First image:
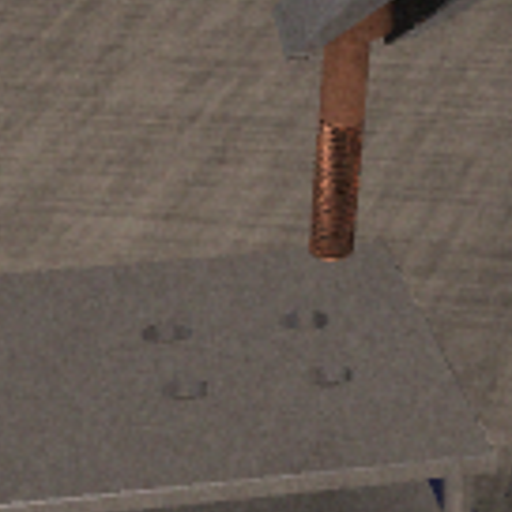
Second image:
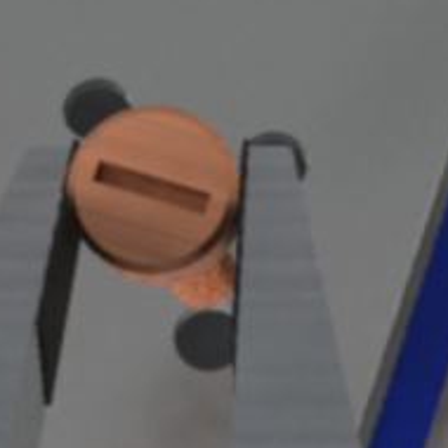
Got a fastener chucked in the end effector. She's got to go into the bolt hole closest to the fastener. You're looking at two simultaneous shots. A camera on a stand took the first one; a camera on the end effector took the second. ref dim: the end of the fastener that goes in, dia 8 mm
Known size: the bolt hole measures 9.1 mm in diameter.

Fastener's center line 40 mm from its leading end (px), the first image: (347, 46)
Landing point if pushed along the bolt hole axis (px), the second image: (214, 333)
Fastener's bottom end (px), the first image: (331, 250)
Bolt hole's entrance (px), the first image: (329, 375)

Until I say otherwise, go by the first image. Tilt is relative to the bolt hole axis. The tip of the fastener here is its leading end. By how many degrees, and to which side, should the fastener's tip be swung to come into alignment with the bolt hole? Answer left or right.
4 degrees, right
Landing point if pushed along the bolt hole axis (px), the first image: (331, 373)
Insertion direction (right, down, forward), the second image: [0.01, 0.40, 0.92]

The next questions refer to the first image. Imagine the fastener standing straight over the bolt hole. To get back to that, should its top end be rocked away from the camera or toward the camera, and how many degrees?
Away from the camera, 9 degrees.

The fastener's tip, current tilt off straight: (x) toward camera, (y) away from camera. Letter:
y

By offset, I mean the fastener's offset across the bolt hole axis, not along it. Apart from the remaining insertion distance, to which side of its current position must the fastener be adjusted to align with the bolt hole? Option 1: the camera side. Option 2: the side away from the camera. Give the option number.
1

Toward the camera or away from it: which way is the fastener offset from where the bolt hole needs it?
Away
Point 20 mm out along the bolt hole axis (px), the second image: (198, 287)
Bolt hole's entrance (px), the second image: (209, 336)
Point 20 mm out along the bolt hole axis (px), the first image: (328, 268)
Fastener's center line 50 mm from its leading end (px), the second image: (154, 192)
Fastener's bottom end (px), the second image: (203, 274)

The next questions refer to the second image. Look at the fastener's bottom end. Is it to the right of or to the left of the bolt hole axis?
Right
